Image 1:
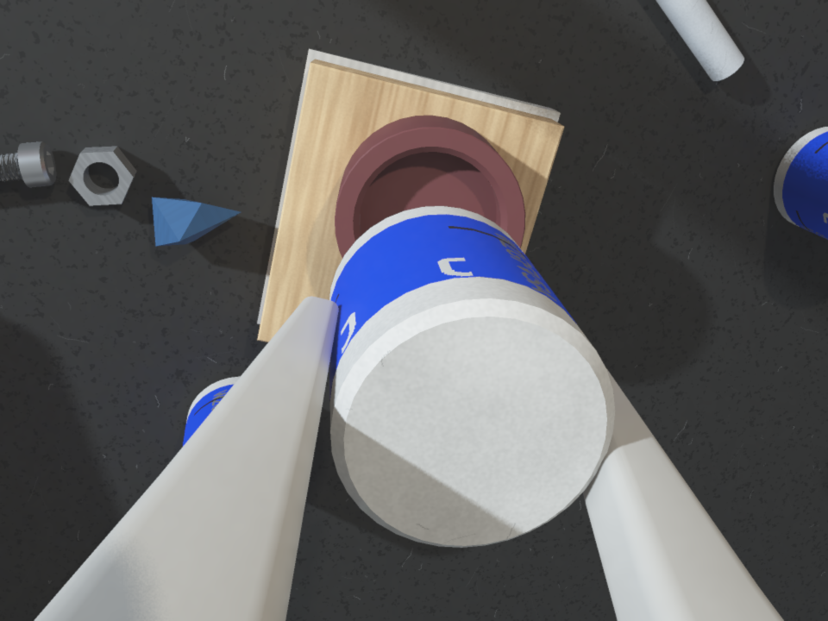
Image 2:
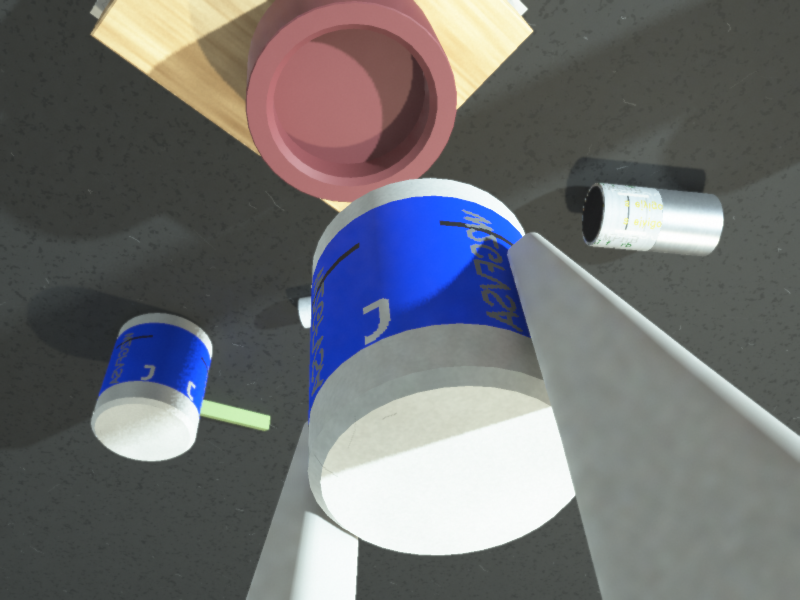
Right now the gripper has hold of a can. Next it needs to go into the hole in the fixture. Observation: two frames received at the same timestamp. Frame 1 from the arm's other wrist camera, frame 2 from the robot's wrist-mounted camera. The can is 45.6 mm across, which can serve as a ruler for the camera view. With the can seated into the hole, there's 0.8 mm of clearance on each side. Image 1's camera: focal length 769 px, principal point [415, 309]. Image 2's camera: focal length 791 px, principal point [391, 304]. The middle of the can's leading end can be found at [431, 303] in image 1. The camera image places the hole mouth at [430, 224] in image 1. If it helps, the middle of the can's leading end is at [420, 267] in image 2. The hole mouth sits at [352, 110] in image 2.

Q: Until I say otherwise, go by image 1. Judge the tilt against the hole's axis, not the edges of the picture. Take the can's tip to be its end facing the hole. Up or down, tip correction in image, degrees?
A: Down 2°
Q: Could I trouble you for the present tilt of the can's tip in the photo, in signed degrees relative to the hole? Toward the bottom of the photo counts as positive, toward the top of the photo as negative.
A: -2°
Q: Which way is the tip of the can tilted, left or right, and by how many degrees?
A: Left, 4 degrees
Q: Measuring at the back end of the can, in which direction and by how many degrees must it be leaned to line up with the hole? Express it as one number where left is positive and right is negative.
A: +4°
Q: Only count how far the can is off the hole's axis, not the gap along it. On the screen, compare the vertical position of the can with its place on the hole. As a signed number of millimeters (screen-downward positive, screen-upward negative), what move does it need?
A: +5.1 mm
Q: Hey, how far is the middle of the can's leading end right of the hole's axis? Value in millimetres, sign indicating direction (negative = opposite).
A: -5.4
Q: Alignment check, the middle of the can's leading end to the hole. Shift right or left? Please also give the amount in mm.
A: 5.4 mm right
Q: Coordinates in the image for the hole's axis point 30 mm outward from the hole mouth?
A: [437, 250]
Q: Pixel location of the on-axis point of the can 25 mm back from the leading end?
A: [448, 352]
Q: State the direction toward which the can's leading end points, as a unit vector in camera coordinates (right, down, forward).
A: [-0.11, -0.39, 0.92]
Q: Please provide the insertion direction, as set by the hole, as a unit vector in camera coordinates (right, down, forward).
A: [-0.05, -0.36, 0.93]
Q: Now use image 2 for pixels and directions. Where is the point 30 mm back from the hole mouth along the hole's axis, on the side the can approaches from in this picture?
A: [362, 155]
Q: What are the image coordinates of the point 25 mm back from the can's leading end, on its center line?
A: [432, 347]
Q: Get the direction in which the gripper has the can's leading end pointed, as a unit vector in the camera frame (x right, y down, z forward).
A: [-0.06, -0.64, 0.77]
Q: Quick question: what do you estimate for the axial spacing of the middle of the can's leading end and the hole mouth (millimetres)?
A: 87.3
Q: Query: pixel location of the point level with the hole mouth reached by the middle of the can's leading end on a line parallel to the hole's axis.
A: [376, 102]
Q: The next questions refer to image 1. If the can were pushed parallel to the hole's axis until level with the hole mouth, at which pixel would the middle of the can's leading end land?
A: [414, 209]
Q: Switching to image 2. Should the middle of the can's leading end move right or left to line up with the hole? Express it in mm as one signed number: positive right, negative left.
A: -7.4
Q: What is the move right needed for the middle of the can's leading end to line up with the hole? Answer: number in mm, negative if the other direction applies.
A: -7.4
